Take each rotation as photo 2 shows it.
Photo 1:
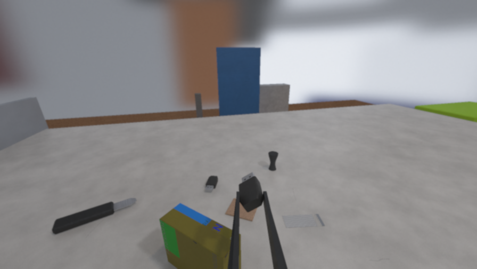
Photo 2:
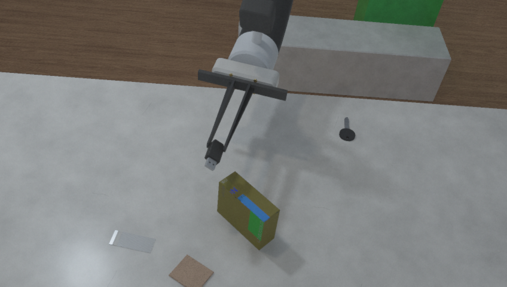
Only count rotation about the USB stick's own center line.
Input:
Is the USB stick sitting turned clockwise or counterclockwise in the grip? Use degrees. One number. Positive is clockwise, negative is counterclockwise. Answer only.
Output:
31
